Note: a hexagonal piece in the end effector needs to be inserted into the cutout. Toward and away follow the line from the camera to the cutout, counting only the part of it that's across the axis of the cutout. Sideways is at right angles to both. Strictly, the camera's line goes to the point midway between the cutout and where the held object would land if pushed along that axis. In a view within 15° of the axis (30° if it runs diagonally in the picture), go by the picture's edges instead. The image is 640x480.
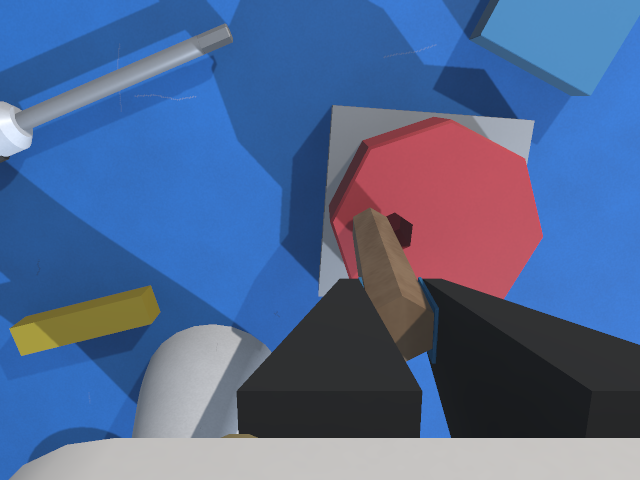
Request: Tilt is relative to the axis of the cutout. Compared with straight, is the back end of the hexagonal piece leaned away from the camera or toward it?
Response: Toward the camera
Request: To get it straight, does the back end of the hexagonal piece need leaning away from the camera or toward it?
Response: Away from the camera
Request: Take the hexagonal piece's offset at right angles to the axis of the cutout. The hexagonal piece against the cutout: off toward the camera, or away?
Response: toward the camera
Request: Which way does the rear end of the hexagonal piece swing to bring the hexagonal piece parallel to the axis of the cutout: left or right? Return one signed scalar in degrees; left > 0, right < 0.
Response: -1
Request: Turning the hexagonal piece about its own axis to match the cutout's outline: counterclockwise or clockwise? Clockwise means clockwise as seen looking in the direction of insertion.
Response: Clockwise
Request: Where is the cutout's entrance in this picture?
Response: (392, 234)
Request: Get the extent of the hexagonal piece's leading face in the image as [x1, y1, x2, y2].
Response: [352, 208, 386, 244]
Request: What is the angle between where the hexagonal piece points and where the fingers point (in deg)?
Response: 2
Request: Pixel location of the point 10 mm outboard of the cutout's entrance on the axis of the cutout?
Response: (397, 243)
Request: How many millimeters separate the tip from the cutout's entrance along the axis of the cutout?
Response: 1 mm
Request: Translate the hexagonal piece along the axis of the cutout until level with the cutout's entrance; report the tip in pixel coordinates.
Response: (369, 225)
